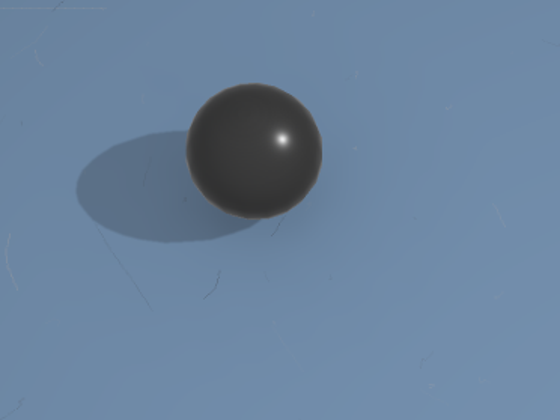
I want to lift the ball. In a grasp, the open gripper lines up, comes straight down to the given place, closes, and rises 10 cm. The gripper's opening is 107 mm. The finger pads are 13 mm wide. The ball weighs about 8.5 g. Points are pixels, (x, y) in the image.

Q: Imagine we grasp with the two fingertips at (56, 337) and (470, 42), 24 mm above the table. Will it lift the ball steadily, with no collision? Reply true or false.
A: false
